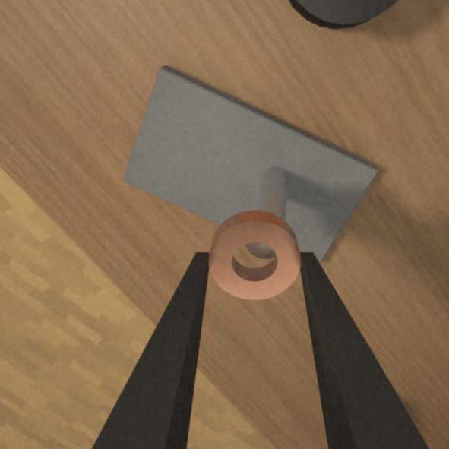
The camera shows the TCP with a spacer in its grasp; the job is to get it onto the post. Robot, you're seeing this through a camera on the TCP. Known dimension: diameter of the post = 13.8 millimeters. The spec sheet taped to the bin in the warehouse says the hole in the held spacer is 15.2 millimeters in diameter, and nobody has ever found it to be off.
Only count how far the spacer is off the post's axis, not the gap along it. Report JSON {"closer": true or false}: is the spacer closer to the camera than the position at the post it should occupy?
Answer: {"closer": false}
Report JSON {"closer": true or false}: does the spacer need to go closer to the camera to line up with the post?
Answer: {"closer": true}
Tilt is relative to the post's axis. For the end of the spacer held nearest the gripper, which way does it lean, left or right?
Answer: right
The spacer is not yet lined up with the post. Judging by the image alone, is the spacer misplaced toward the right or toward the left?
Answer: Toward the left
